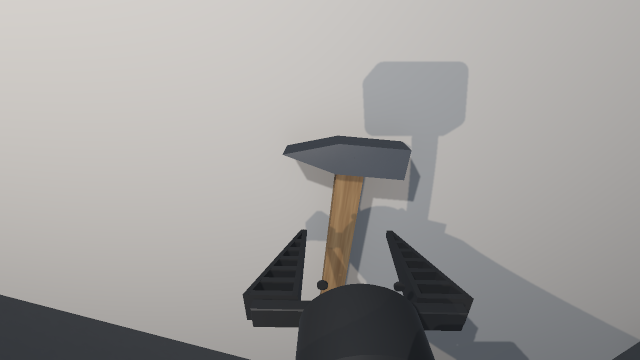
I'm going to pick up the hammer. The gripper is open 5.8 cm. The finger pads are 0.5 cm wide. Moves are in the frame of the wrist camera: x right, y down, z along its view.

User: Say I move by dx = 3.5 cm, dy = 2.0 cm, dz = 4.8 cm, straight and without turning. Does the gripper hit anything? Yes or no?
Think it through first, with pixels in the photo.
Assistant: Path of the gripper's tip: (346, 232) to (379, 242)
Height above the table: 4.5 cm to 0.9 cm
After 4.8 cm, a finger hits the hammer at (339, 238).
Answer: Yes
